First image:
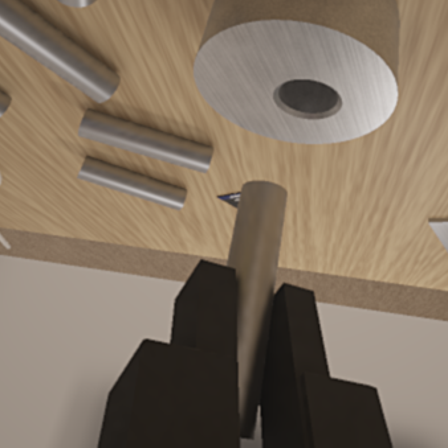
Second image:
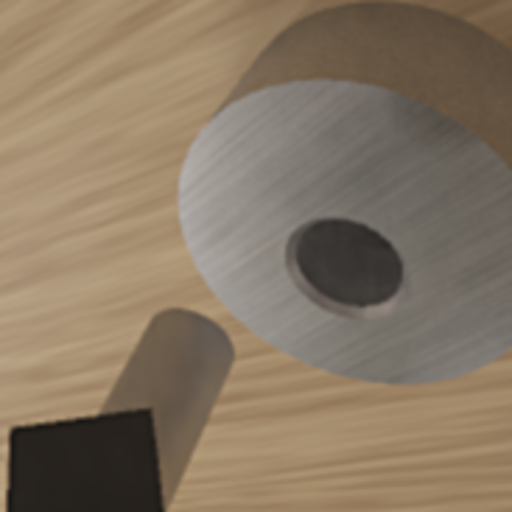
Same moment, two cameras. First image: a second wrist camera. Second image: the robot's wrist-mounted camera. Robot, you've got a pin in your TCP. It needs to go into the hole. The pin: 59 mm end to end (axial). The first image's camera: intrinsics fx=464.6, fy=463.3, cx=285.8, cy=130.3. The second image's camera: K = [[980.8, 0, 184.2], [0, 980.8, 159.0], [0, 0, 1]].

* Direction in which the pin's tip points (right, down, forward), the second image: [0.35, -0.54, 0.76]
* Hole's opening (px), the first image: (307, 100)
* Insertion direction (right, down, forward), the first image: [0.15, -0.85, 0.50]
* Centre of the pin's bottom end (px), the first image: (264, 191)
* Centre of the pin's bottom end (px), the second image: (190, 343)

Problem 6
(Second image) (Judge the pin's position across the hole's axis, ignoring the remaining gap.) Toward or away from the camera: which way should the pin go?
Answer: Toward the camera

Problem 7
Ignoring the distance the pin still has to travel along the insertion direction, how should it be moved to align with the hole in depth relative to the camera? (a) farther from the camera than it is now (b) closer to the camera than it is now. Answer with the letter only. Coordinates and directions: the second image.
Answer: b
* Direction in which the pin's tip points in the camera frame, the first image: [0.12, -0.83, 0.55]
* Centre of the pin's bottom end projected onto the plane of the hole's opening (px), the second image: (249, 243)
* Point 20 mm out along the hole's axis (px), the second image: (306, 357)

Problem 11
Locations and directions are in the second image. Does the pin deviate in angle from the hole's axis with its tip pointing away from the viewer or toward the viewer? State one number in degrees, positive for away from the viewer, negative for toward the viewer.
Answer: 1
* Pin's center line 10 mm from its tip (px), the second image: (165, 394)
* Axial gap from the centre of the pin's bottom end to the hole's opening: 2.40 cm
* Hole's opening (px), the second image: (345, 269)
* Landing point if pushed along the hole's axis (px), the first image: (277, 121)

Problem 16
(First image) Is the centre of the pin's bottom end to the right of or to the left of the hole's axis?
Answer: Left

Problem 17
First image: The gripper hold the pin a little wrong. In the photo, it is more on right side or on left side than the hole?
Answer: Left side
